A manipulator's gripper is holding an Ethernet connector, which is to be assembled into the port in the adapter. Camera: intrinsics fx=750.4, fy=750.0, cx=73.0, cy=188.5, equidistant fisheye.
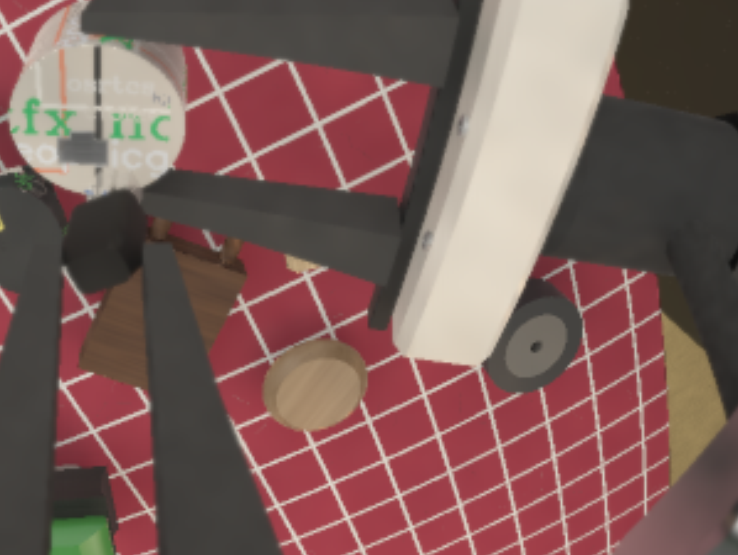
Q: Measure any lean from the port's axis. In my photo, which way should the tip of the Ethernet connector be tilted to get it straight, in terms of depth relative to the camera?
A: Toward the camera
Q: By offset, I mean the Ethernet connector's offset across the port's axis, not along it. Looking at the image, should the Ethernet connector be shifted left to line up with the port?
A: Yes
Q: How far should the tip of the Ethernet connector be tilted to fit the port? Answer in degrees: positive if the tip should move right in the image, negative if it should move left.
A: -2°
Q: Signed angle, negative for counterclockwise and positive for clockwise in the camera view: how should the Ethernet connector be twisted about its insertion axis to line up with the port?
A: 27°
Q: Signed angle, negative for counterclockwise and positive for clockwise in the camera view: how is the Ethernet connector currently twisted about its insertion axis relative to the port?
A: -27°
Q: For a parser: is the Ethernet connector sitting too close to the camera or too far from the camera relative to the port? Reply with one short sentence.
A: It is too far from the camera.
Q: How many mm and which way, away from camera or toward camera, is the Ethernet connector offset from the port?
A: 2 mm away from the camera.
